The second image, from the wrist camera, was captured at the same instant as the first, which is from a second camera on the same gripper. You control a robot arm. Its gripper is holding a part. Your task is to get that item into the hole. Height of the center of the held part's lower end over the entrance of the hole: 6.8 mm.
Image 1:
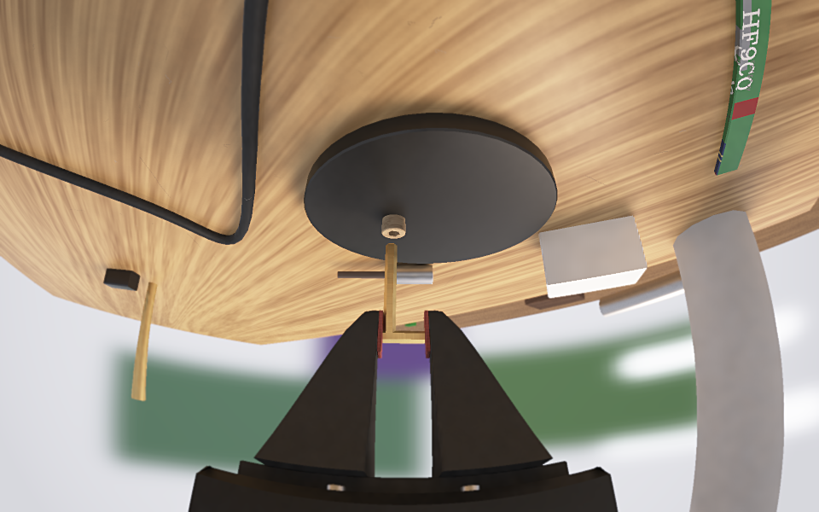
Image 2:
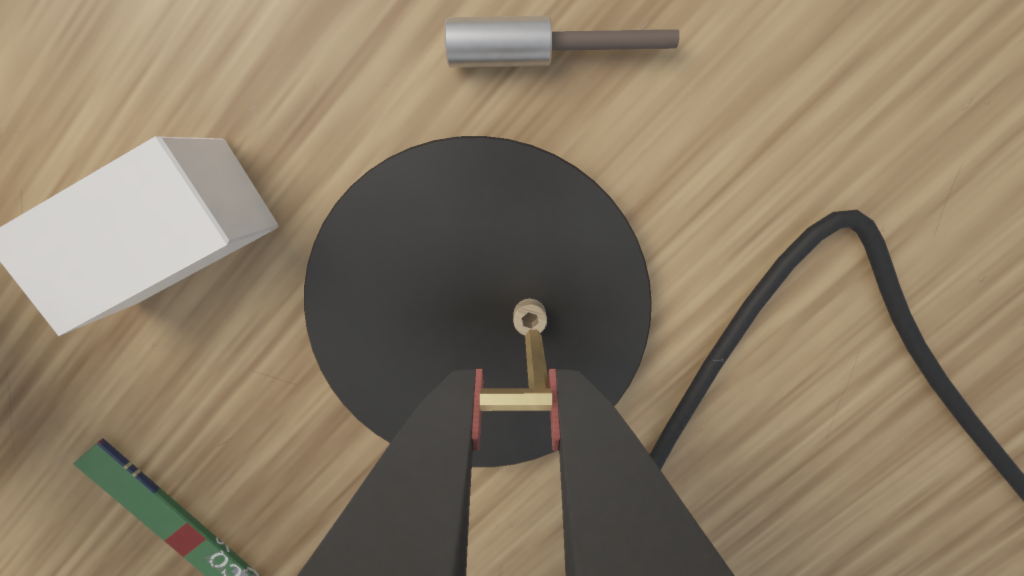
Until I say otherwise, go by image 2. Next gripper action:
Turn the part 18° clockwise, as seen from its tail end. Move the part 0.5 mm left and 2.5 mm closer to the camera. Then guide it straight in.
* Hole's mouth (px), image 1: (393, 233)
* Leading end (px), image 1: (391, 245)
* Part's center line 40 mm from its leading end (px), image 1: (389, 334)
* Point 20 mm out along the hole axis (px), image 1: (392, 275)
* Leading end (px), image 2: (533, 335)
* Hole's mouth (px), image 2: (530, 321)
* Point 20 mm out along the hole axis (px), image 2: (532, 343)
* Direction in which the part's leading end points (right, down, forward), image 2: [0.00, -0.28, 0.96]
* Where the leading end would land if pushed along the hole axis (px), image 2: (532, 328)
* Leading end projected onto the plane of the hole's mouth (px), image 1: (391, 231)
